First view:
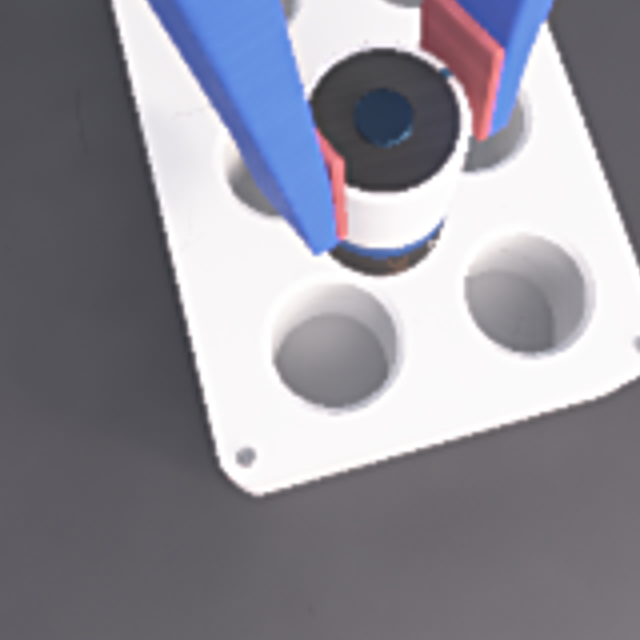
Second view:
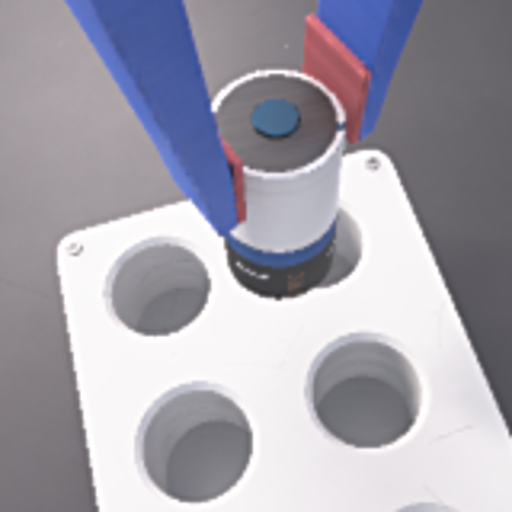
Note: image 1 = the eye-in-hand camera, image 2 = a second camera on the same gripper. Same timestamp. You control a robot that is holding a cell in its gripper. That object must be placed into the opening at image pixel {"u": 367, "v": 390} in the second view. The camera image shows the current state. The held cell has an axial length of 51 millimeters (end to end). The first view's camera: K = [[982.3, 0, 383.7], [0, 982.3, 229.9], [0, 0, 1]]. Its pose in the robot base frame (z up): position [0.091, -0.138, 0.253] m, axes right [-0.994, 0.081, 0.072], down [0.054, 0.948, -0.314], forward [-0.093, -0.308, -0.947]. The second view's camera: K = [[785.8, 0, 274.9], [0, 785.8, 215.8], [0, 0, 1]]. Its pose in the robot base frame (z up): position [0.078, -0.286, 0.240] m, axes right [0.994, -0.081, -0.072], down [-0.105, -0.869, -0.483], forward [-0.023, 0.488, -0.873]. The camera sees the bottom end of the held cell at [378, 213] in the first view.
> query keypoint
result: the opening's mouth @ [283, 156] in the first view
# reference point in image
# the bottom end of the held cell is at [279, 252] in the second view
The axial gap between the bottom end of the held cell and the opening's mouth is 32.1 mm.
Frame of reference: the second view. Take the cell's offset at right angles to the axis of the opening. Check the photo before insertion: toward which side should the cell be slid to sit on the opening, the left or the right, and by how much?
The right, 20 mm
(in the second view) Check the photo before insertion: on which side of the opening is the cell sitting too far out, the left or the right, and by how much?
The left, 20 mm
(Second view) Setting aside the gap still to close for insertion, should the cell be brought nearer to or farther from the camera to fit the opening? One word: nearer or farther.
nearer
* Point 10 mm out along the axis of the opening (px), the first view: [282, 139]
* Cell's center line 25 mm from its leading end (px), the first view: [380, 173]
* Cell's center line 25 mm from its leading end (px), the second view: [278, 194]
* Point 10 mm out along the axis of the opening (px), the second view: [368, 378]
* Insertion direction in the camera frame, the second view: [0.07, 0.48, 0.87]
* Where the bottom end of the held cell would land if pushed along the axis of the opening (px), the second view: [287, 303]
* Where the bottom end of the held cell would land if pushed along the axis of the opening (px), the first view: [369, 260]
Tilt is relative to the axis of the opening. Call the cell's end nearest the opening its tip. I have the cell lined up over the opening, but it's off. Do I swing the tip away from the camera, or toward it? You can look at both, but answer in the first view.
Toward the camera.
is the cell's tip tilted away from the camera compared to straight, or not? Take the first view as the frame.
yes
